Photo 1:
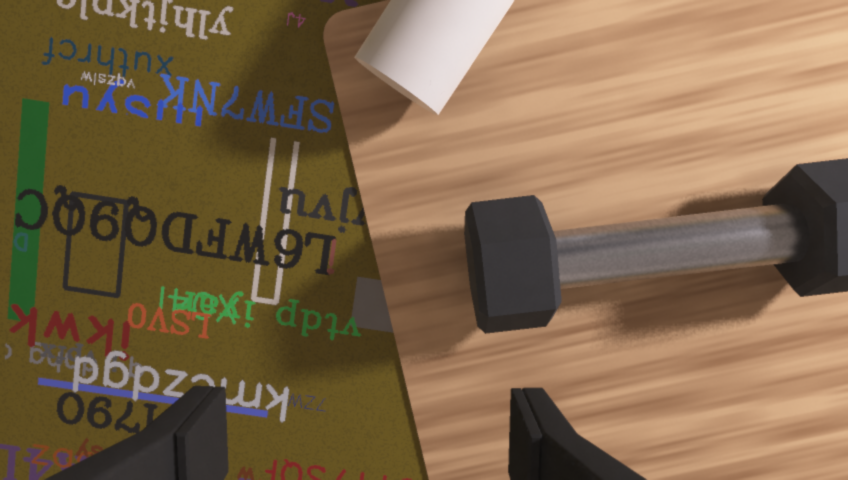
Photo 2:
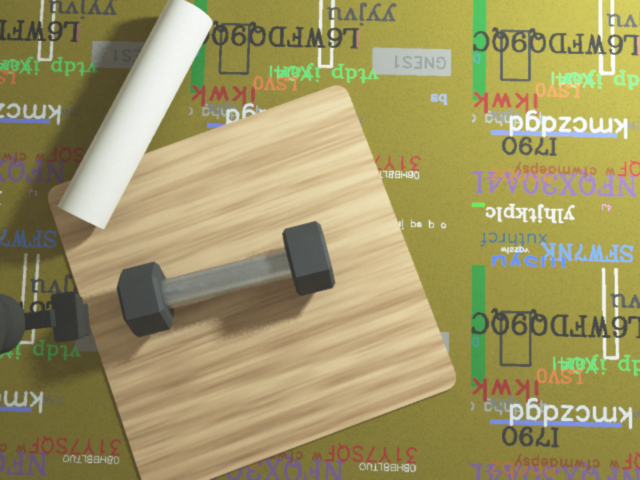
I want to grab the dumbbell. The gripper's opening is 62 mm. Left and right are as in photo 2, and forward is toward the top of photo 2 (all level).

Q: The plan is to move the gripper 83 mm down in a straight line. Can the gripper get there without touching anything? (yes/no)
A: yes
